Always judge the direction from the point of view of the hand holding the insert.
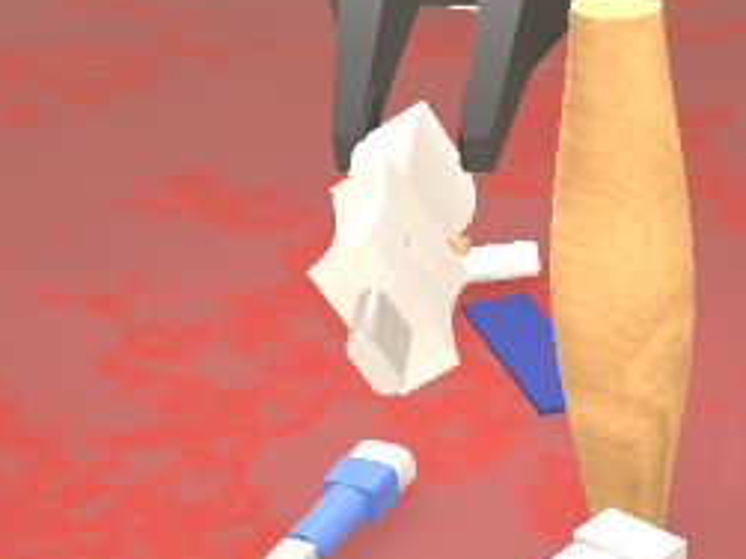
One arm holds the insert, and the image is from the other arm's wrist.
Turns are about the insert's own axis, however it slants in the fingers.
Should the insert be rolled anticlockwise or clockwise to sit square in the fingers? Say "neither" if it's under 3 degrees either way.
anticlockwise
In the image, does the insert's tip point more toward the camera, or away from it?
toward
